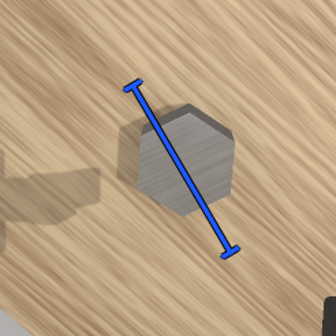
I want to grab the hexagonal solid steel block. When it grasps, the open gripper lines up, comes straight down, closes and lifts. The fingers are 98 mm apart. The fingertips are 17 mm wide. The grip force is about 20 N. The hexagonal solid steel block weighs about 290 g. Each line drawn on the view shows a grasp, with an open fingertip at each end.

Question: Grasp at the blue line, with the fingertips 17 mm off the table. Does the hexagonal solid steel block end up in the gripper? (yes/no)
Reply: yes
